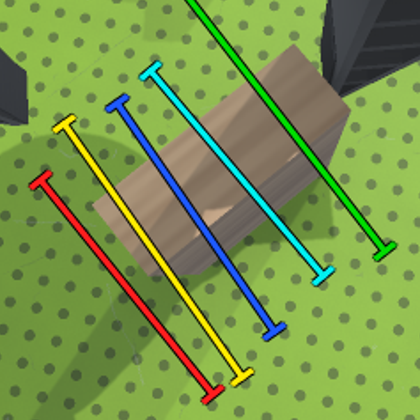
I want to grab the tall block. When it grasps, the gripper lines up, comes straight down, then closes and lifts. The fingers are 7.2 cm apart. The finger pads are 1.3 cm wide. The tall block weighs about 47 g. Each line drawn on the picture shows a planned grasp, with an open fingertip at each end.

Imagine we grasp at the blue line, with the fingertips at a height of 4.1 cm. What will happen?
It's held firmly, and lifts cleanly.
